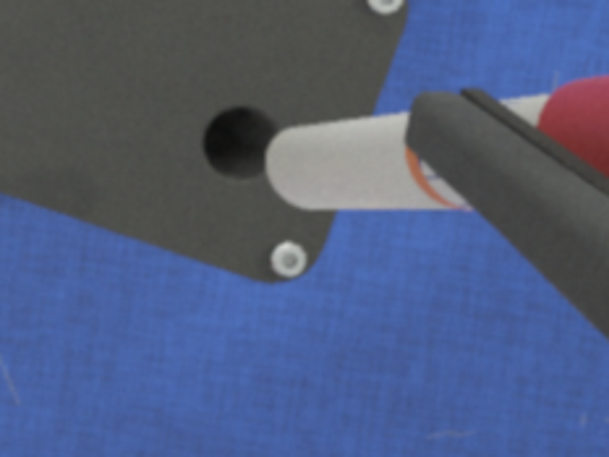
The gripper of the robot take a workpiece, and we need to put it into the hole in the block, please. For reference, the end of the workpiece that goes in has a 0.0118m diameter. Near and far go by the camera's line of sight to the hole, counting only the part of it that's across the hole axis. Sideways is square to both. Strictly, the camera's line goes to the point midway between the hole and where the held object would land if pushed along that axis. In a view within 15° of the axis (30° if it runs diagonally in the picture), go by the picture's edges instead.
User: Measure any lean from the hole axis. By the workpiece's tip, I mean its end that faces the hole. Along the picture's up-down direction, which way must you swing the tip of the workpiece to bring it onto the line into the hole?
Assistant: Upward
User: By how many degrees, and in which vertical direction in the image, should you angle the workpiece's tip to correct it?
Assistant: 17° up
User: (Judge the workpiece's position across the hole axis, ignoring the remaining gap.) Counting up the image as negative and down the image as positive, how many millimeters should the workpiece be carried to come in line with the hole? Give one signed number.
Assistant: +2 mm
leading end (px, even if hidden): [302, 167]
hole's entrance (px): [241, 144]
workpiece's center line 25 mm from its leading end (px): [401, 161]
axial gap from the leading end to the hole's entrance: 21 mm
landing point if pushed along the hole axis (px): [241, 131]
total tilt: 18°
